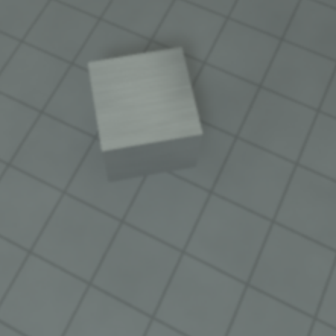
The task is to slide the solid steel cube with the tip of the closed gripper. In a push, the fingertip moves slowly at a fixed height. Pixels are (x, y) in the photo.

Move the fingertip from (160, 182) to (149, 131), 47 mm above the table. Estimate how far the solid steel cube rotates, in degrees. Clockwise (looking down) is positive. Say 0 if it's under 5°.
0
